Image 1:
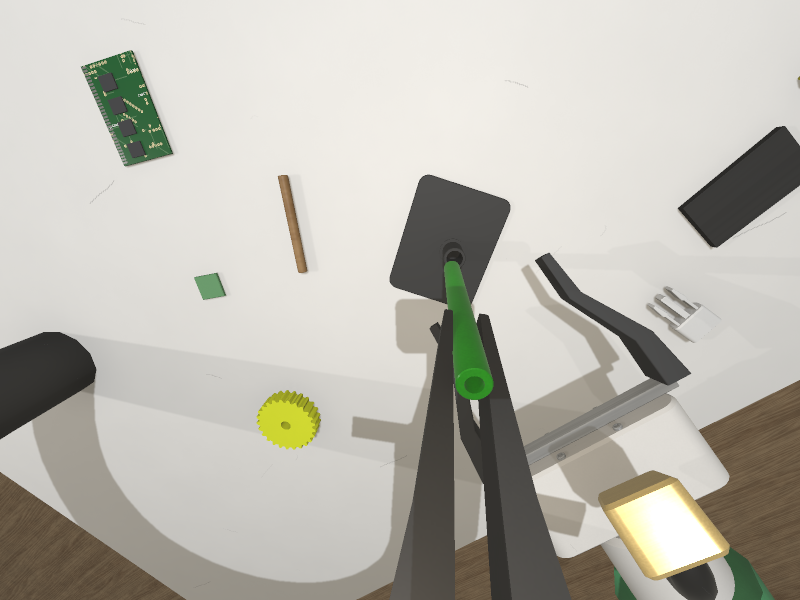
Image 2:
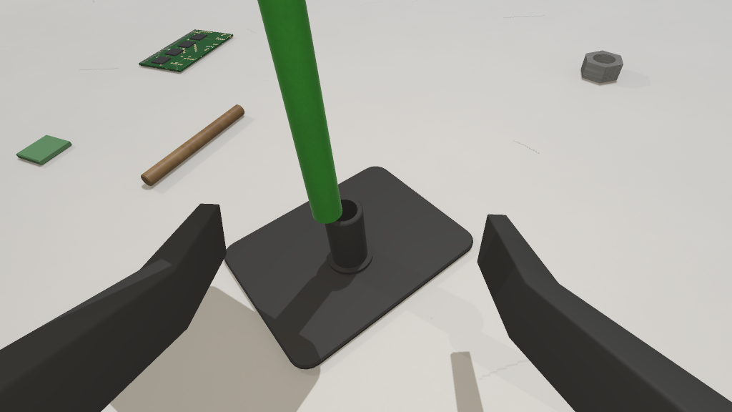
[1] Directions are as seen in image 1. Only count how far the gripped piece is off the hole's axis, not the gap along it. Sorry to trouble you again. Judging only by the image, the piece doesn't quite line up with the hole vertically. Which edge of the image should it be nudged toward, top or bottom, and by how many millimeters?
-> Top, 5.7 mm

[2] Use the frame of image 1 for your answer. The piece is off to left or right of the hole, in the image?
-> Left

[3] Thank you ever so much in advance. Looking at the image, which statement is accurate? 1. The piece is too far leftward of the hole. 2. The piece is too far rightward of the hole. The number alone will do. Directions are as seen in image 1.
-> 1

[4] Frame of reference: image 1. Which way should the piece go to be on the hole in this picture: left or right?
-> right
